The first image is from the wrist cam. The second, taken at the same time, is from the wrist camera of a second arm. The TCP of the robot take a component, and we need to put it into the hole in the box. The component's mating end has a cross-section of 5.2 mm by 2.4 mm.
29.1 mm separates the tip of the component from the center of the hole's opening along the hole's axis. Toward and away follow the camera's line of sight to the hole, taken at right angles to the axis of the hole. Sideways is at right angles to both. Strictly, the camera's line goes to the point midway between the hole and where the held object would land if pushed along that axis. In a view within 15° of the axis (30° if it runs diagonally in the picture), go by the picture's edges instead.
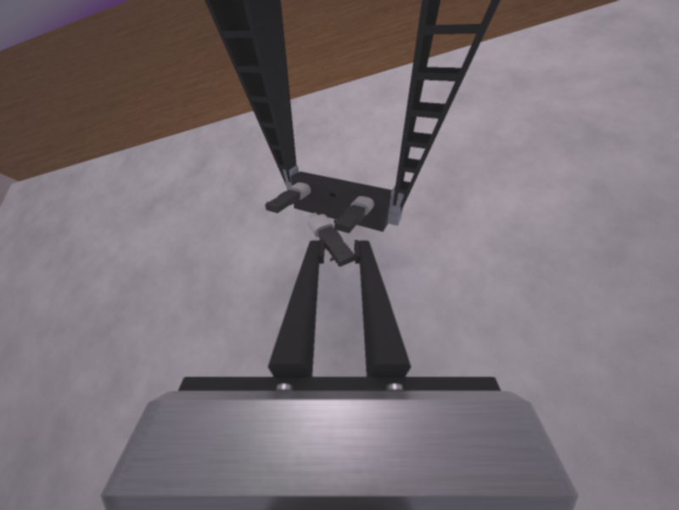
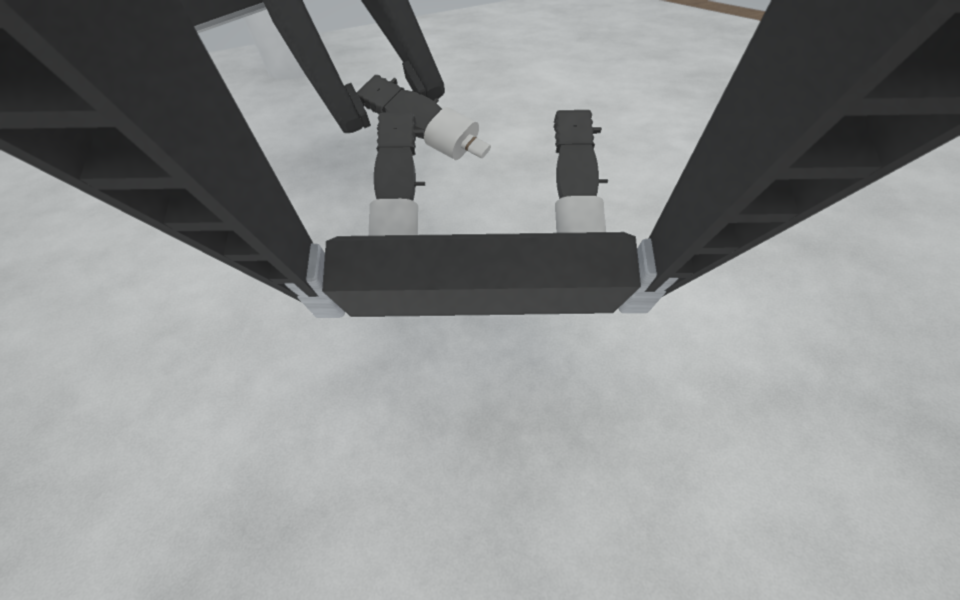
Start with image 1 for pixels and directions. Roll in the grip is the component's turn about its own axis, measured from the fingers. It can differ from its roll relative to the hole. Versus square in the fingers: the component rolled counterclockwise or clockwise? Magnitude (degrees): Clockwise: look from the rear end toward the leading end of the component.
1° clockwise
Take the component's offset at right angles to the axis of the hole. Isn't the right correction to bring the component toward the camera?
Yes
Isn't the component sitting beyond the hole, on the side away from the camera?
Yes
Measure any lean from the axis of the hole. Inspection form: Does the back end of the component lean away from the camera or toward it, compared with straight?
The back end leans 40° toward the camera.
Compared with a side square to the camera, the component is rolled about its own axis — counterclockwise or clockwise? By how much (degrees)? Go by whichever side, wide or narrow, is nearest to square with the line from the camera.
Unclear from this view: probably between 38° clockwise and 3° counterclockwise. A closer look or another angle would help.
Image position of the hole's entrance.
[332, 195]
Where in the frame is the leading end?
[312, 215]
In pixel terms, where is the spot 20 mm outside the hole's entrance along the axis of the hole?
[319, 205]
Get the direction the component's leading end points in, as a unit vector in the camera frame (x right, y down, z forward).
[-0.48, -0.65, 0.59]
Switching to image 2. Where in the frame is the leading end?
[486, 151]
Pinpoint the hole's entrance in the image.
[487, 240]
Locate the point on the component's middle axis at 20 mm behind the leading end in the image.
[432, 123]
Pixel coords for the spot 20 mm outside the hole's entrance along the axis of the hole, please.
[486, 174]
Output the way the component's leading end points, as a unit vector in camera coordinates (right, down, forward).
[0.81, 0.51, -0.27]
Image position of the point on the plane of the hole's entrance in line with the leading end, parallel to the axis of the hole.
[487, 244]
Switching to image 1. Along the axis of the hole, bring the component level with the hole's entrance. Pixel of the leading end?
[332, 198]
